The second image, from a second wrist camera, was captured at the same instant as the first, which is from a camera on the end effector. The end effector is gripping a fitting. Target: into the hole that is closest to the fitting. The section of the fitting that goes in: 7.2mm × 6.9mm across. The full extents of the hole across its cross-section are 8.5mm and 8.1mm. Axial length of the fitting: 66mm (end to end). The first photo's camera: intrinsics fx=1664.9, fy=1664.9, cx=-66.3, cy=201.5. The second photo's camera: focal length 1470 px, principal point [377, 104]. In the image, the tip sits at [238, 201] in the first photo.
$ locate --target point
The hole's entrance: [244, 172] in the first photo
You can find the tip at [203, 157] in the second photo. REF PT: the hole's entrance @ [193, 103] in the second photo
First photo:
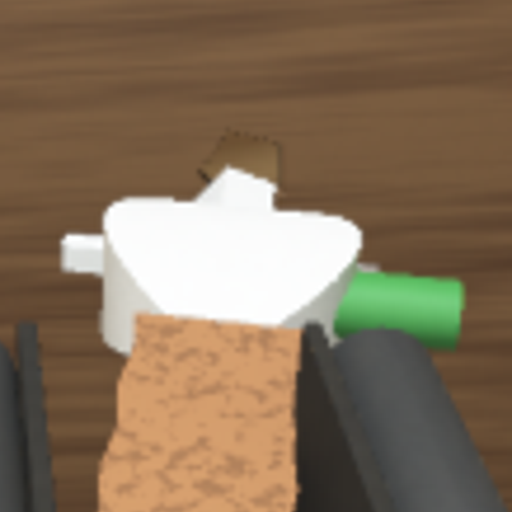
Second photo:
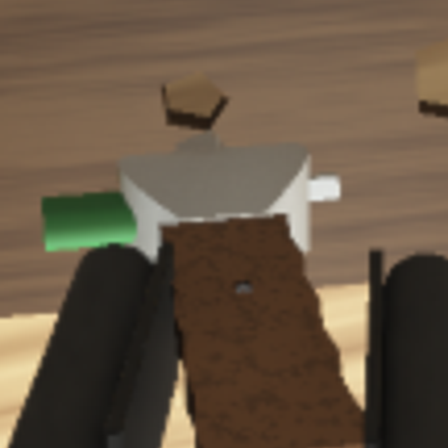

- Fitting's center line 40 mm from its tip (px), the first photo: [198, 485]
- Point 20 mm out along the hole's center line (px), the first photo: [264, 251]
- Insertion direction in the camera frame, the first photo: [0.09, -0.36, 0.93]
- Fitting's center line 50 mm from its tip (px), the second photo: [260, 371]
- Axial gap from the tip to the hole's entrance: 10.9 mm
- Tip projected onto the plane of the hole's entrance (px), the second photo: [205, 110]
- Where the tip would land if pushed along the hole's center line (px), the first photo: [229, 161]
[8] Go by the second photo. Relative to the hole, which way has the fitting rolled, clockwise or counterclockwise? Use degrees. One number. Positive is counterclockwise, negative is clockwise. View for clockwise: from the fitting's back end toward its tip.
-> -5
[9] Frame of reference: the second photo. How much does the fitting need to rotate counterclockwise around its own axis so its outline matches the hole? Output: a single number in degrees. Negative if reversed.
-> +5
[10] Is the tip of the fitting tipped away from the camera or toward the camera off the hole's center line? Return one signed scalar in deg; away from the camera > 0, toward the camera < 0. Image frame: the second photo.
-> +11
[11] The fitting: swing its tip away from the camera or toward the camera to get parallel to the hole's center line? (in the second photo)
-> Toward
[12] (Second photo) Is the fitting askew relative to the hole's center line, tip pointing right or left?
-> Left
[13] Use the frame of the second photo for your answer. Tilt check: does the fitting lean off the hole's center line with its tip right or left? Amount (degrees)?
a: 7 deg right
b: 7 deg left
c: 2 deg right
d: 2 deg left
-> b
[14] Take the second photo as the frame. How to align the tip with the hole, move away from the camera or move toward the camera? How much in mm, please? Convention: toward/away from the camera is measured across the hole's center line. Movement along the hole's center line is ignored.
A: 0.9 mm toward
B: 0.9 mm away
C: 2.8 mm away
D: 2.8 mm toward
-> A
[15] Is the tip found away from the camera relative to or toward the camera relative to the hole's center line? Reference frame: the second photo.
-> Away
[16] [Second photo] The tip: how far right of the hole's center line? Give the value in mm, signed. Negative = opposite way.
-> +1.7
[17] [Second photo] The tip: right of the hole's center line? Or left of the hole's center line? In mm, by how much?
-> Right, 1.7 mm
